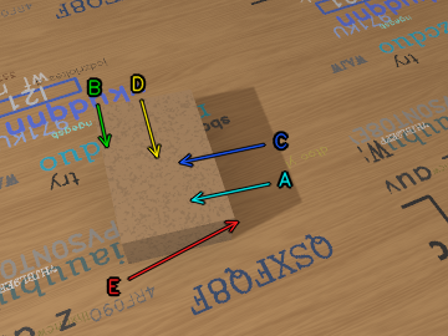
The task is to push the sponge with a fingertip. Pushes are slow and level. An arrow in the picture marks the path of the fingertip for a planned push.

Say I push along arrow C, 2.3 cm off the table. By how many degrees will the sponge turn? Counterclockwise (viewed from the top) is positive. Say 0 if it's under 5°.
0
